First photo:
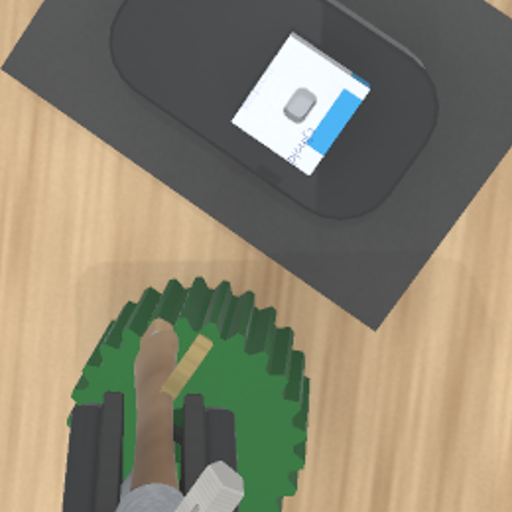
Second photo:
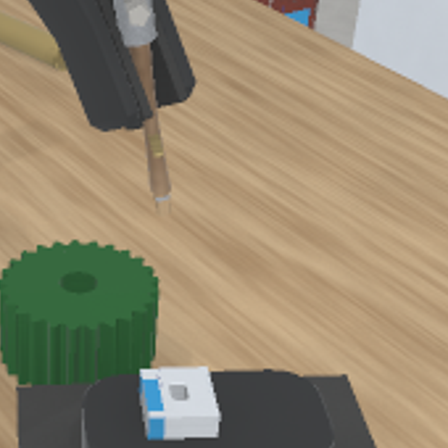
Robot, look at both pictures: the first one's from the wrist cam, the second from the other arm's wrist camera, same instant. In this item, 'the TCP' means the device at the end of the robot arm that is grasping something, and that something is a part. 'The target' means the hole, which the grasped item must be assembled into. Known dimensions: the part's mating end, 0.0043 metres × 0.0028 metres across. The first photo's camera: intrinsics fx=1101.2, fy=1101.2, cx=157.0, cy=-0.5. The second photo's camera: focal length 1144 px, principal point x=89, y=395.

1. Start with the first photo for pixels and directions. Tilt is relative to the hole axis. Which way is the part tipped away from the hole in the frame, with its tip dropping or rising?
rising
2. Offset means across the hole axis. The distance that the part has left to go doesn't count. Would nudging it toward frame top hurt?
No
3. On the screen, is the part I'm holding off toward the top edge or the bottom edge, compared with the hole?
bottom
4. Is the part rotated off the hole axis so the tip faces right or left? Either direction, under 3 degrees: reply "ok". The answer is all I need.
Left
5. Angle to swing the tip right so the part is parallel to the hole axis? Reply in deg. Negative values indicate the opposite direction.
9
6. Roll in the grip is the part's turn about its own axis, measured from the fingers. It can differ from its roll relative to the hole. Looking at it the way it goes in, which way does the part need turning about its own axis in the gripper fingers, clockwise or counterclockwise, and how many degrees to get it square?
31° counterclockwise
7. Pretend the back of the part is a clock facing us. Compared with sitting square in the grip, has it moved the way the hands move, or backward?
It has moved the way the hands move, 31°.
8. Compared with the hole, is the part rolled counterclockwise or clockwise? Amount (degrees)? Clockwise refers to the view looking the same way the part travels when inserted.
0 degrees
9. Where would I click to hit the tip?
x=156, y=334
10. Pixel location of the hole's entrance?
x=299, y=105
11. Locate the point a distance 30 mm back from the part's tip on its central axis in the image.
x=152, y=488
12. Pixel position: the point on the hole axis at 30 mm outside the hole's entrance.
x=289, y=150
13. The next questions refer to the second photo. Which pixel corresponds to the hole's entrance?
x=179, y=391
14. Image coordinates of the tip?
x=163, y=209
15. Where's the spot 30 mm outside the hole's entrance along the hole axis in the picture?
x=191, y=252
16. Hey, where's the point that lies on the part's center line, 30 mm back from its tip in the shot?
x=141, y=62
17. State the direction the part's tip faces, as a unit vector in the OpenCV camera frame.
[0.17, 0.76, 0.63]
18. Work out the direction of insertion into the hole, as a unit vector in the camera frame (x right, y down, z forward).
[-0.02, 0.77, 0.63]
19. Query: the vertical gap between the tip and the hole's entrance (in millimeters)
21.1 mm
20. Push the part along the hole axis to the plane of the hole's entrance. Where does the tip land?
x=157, y=300
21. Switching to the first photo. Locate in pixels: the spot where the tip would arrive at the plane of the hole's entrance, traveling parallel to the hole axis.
x=181, y=279
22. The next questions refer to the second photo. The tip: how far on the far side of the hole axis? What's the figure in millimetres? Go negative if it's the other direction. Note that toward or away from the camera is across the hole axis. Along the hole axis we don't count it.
29.0
